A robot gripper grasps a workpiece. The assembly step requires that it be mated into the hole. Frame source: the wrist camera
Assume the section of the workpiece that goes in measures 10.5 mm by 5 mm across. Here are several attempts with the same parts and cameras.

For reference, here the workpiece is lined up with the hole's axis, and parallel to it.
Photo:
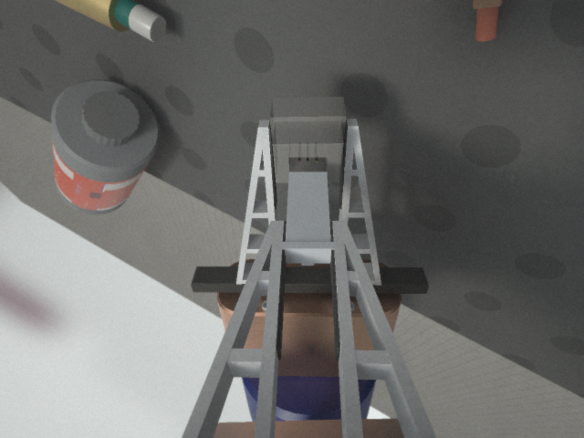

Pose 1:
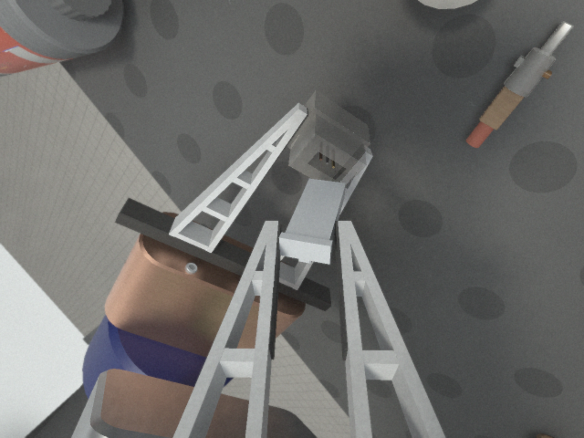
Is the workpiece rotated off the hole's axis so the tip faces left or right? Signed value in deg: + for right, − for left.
+10
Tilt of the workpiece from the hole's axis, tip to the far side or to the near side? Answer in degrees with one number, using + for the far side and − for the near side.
+8
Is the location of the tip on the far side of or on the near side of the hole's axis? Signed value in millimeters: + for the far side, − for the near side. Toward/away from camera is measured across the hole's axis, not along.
-2
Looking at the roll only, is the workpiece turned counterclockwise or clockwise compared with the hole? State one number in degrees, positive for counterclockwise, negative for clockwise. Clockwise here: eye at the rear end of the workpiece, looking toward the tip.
+35

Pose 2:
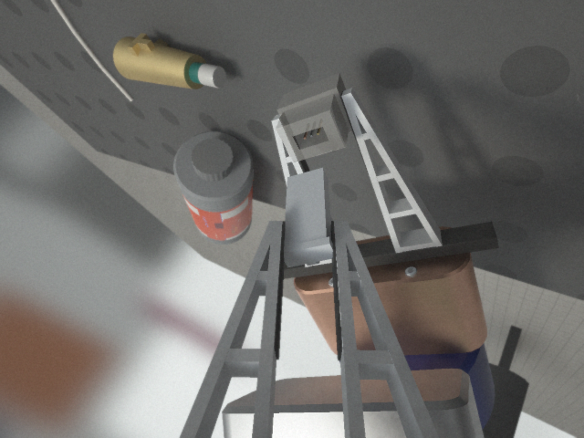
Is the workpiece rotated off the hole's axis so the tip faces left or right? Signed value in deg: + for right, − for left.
-9
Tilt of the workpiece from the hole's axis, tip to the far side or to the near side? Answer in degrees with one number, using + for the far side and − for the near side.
0
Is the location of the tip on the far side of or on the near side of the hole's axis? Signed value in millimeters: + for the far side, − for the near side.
-3
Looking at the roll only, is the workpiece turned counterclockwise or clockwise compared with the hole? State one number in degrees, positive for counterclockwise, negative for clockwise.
-5

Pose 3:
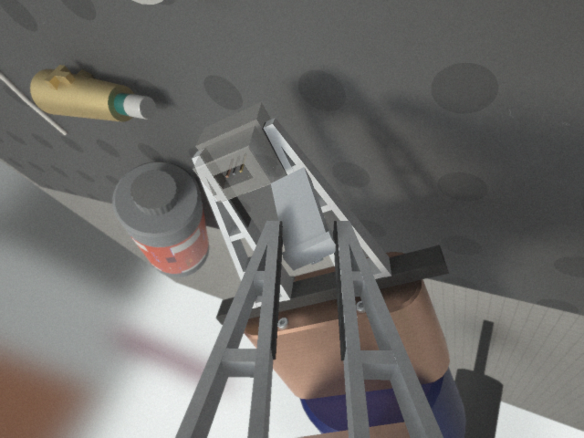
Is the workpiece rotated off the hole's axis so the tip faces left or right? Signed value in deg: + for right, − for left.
-14
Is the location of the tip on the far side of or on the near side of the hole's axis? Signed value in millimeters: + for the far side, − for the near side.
-7
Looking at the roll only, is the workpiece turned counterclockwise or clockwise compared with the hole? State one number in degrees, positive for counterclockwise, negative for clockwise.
0

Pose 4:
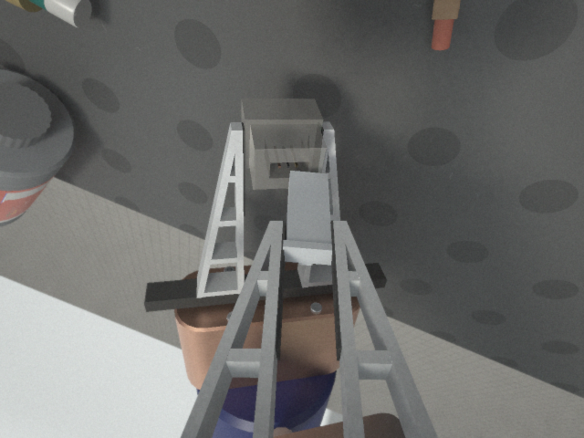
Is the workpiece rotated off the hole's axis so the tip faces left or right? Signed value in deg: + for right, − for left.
+11
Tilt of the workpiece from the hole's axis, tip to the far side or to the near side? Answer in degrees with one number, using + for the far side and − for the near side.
+4
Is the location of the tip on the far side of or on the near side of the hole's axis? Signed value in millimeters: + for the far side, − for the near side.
+3
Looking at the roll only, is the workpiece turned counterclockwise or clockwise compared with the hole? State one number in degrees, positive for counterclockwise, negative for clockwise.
+1

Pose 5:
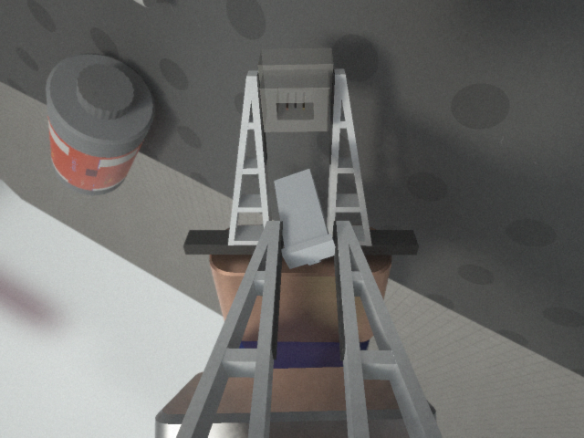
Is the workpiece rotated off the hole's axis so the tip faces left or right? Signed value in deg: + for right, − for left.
-9
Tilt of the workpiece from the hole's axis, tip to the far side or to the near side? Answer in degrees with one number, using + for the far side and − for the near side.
+3
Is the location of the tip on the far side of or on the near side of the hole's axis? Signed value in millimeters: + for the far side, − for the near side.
+11
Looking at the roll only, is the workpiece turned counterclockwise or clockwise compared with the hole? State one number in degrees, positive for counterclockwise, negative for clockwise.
+16

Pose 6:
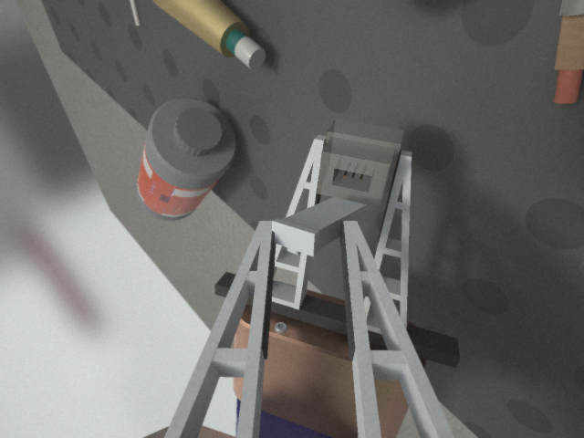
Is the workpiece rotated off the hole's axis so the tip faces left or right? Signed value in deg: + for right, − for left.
+21
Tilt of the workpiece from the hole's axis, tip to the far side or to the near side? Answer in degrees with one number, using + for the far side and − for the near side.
+9
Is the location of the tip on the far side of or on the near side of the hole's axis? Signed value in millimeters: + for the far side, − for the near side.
+5
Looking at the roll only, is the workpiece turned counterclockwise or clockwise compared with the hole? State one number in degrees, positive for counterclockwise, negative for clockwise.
+8

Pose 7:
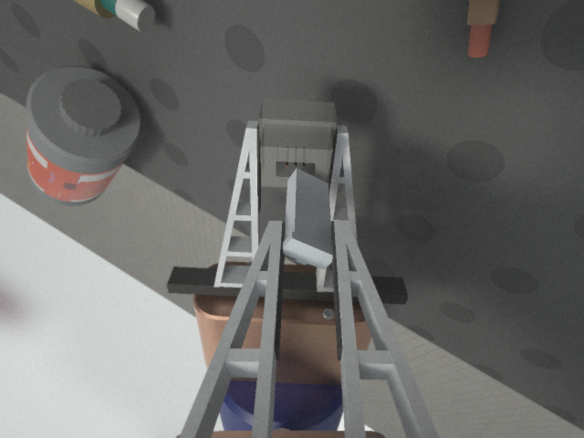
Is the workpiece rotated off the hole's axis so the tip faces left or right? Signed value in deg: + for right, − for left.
0
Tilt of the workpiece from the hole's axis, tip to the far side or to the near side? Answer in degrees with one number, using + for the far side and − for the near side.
+3
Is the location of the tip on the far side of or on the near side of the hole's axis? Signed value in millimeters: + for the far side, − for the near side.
+2
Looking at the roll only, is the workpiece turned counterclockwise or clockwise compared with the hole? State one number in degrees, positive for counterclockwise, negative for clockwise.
-27
